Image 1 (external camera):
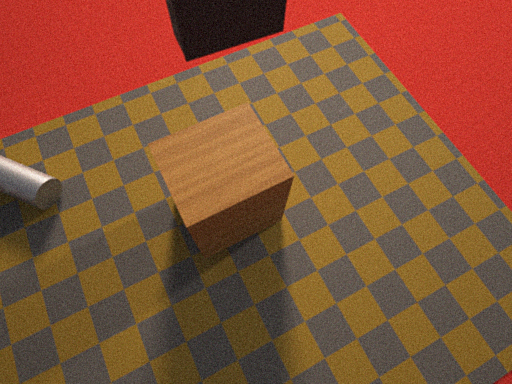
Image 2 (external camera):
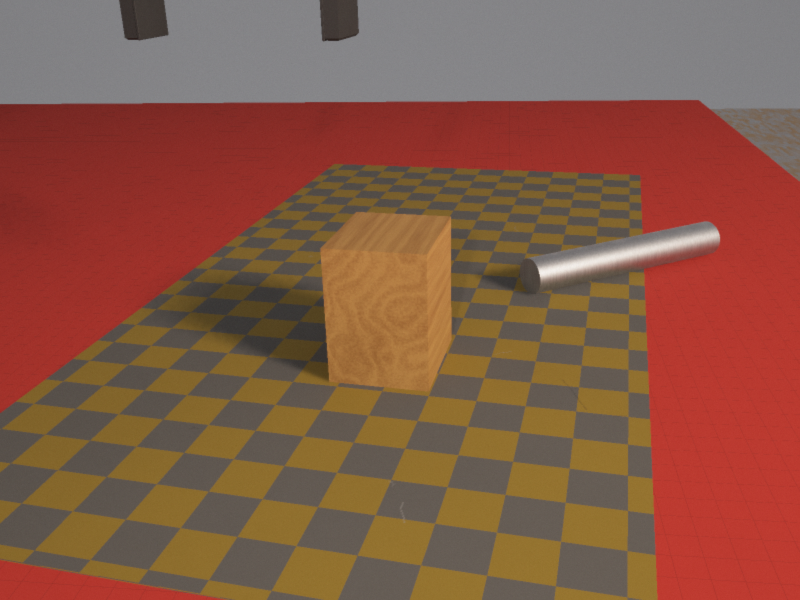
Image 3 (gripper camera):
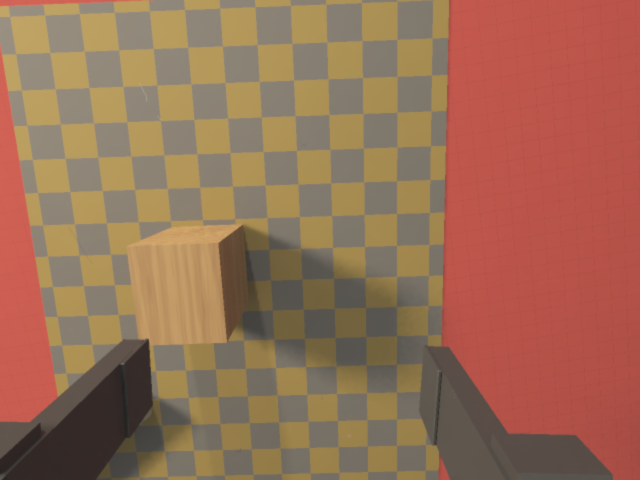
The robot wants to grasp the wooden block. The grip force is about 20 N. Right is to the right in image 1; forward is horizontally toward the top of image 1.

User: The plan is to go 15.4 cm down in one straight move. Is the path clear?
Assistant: No.
